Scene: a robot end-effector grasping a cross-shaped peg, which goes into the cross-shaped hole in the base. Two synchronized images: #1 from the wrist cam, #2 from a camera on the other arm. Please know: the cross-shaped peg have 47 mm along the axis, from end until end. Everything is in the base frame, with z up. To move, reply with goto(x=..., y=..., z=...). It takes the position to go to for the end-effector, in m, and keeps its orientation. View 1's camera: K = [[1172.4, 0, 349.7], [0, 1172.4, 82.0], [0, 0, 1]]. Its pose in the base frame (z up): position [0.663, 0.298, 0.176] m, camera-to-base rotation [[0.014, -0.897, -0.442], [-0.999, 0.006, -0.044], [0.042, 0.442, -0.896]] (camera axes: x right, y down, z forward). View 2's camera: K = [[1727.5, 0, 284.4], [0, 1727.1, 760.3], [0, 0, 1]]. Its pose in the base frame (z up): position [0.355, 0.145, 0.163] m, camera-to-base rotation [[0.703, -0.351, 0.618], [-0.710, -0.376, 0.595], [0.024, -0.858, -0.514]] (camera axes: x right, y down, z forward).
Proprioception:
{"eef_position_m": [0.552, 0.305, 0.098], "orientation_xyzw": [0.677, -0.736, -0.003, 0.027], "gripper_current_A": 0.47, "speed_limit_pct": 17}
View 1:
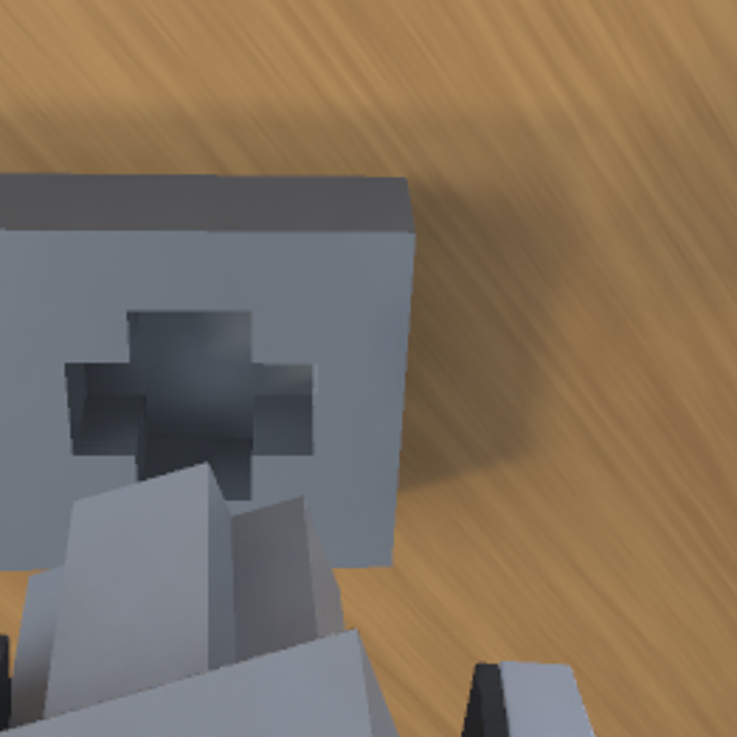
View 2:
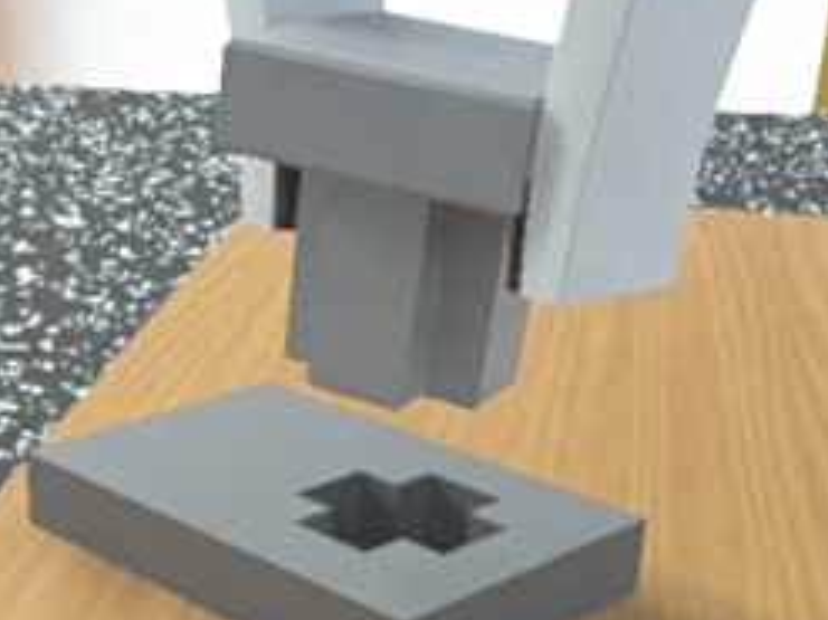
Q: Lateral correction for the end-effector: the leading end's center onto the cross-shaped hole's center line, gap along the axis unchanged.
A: goto(x=0.556, y=0.306, z=0.098)
